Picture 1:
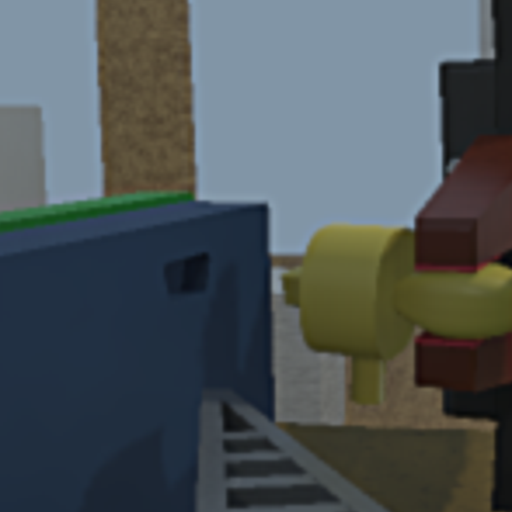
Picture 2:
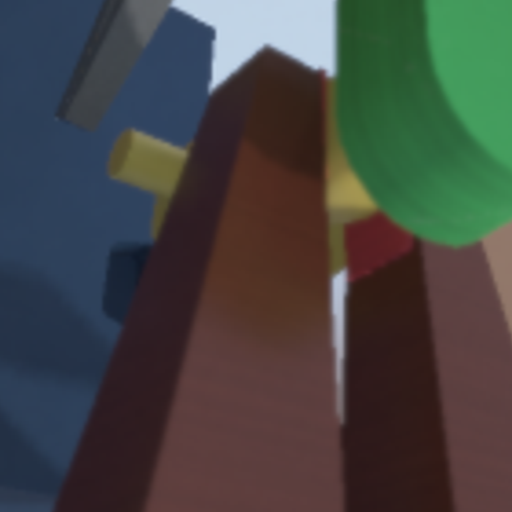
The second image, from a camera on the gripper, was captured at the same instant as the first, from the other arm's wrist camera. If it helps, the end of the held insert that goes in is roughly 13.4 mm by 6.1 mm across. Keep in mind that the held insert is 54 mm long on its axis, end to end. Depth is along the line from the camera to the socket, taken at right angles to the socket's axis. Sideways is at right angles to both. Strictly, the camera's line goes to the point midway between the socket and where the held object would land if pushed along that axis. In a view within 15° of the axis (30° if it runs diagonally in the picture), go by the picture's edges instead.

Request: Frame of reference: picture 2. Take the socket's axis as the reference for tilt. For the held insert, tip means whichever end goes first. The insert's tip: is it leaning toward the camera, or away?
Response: away
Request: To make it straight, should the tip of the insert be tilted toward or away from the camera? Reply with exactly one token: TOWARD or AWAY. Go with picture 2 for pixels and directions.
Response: TOWARD
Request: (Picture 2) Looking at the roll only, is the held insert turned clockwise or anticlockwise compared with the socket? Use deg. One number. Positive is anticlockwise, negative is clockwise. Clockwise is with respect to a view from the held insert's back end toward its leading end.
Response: 0
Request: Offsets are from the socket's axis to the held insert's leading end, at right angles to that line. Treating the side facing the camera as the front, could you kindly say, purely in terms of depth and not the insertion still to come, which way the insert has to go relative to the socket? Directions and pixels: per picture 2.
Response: Toward the back
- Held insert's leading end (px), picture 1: (297, 283)
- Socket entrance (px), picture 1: (188, 278)
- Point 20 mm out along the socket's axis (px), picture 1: (286, 285)
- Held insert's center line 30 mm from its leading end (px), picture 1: (467, 299)
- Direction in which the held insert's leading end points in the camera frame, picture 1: [-0.84, -0.03, 0.54]
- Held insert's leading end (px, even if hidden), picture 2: (204, 247)
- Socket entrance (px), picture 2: (129, 283)
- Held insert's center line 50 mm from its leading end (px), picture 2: (477, 54)
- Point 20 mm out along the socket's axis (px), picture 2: (204, 231)
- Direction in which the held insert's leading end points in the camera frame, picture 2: [-0.61, 0.44, 0.66]
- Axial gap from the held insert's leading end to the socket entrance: 21 mm
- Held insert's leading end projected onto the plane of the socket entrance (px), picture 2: (125, 299)
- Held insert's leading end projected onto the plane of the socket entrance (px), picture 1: (196, 277)
